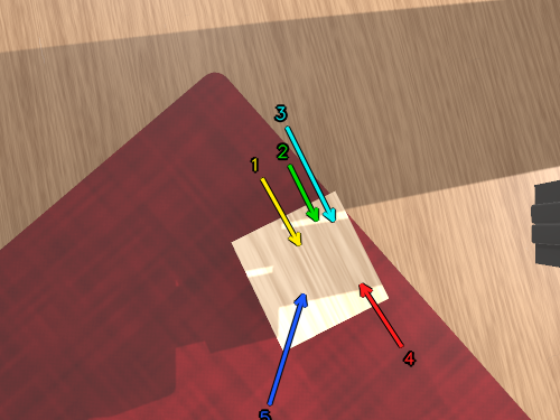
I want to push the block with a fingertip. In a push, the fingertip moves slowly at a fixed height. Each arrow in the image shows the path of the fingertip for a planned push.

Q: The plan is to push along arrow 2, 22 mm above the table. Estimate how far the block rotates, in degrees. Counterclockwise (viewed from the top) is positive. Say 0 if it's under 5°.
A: -18
